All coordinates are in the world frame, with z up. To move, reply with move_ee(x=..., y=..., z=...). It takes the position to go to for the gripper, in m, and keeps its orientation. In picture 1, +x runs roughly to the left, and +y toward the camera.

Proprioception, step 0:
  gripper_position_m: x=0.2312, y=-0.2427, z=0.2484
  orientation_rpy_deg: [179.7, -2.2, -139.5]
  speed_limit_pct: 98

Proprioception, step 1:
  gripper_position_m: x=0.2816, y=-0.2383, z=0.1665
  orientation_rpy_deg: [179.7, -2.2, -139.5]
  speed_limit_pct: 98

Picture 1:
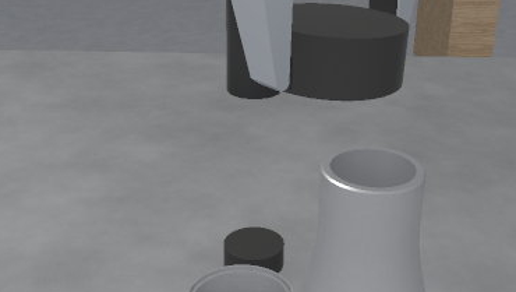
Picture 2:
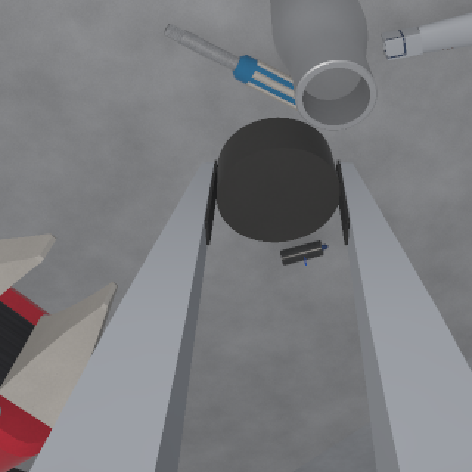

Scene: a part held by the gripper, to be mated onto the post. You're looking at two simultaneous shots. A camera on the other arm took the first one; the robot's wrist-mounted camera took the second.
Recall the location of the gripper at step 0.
x=0.2312, y=-0.2427, z=0.2484
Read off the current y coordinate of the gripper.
-0.2383 m
